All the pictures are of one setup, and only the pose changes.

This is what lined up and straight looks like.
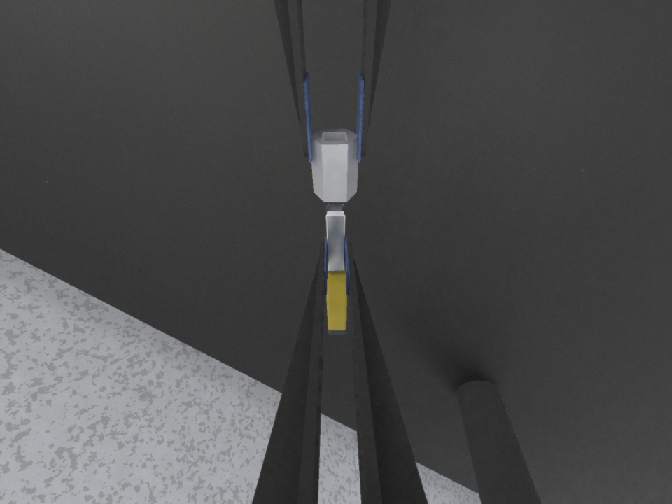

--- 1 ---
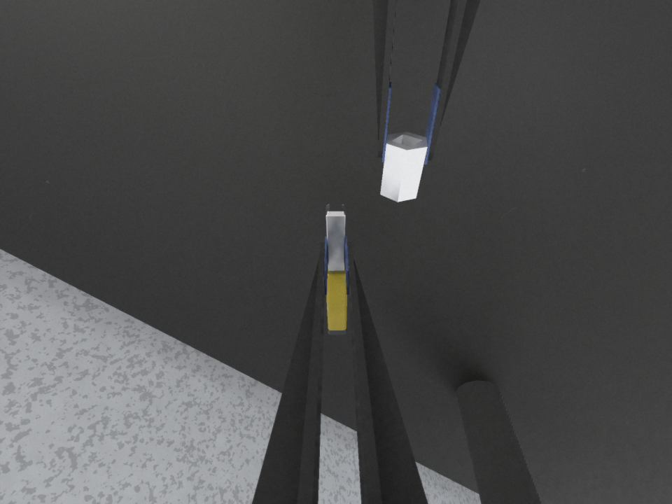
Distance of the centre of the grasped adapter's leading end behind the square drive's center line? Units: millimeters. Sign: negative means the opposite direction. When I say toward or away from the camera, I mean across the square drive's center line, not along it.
14
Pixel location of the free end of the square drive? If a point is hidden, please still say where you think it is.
[335, 207]

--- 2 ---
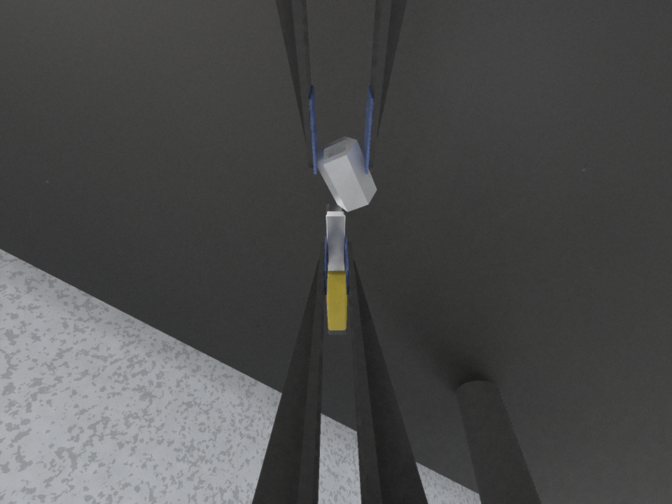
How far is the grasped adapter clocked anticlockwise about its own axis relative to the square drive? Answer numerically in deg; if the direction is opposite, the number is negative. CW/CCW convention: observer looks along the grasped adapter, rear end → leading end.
-0.7
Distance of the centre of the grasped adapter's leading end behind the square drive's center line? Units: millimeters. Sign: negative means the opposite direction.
1
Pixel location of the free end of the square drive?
[335, 207]

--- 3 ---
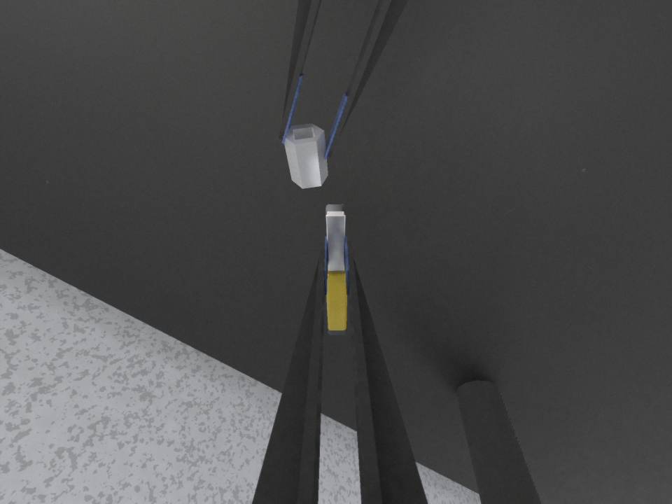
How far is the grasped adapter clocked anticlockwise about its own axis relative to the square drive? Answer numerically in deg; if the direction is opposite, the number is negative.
9.1
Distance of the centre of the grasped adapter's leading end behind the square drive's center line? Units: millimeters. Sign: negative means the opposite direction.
28
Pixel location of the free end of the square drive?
[335, 207]

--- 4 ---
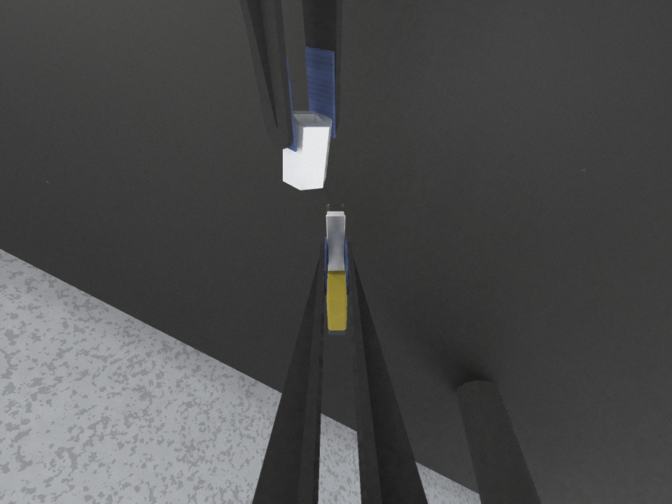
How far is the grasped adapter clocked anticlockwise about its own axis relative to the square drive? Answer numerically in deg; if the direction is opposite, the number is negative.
23.1
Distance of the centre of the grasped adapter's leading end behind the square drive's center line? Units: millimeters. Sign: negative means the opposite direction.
-1
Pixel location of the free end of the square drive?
[335, 207]
